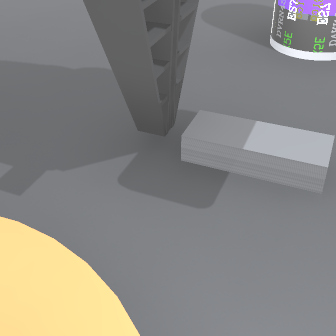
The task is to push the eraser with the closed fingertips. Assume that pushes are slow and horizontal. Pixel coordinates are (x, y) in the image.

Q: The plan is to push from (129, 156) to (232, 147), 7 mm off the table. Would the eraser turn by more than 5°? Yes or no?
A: Yes
